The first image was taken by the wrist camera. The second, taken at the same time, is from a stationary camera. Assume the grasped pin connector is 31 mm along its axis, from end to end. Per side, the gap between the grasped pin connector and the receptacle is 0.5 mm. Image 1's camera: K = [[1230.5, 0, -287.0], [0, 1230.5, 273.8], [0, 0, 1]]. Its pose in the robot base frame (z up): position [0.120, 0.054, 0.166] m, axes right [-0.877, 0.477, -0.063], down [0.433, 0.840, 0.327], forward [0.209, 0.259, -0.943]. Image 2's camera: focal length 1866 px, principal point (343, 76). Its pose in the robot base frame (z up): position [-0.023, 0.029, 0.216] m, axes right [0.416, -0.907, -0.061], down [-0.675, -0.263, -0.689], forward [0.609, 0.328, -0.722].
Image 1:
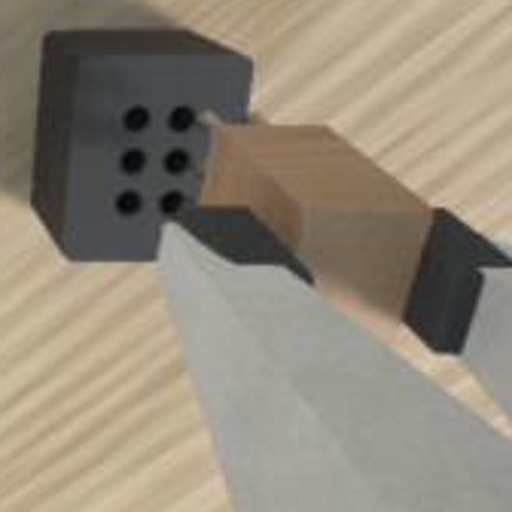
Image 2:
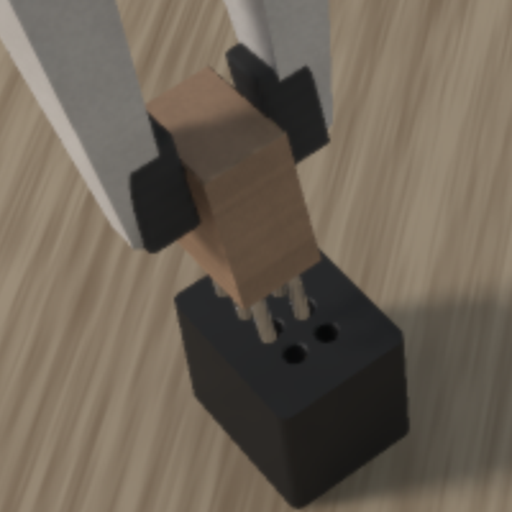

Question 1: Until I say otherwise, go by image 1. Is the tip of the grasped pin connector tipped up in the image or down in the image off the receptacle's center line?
up
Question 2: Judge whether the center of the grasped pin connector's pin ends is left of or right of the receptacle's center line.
right
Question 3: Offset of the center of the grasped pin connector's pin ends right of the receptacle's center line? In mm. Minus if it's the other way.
+4
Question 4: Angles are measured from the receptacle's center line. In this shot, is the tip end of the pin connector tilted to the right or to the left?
It's tilted to the left.
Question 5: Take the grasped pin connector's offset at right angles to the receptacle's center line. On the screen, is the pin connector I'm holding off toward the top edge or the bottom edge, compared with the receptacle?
top
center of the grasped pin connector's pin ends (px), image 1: (219, 164)
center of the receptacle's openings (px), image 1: (155, 161)
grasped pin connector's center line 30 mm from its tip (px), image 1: (340, 288)
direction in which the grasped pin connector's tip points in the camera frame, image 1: [0.01, -0.45, 0.90]
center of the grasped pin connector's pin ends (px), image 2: (262, 302)
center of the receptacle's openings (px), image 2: (287, 317)
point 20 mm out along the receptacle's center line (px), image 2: (273, 219)
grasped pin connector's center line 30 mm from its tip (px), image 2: (208, 130)
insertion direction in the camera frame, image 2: [0.06, 0.69, 0.72]
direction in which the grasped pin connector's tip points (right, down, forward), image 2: [0.18, 0.73, 0.66]
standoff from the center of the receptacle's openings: 9 mm
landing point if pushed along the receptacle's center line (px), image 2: (269, 345)
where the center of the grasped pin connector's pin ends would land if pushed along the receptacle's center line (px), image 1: (194, 145)
